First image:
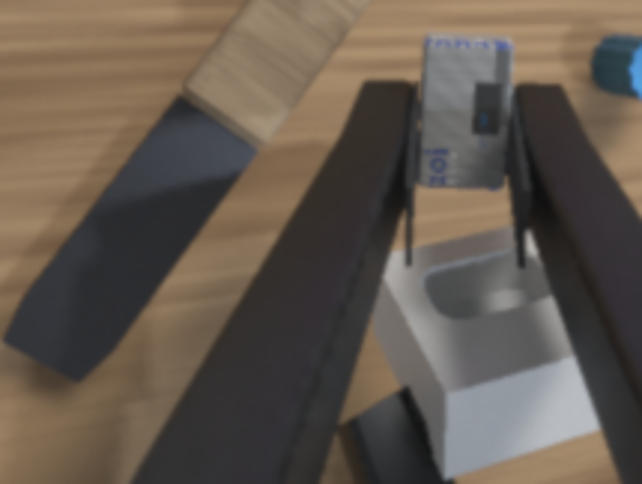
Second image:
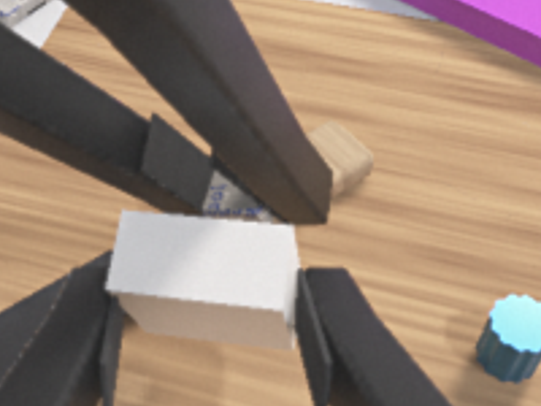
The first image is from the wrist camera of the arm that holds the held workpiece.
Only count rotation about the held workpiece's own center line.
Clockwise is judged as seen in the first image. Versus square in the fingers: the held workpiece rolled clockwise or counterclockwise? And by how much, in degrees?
0 degrees
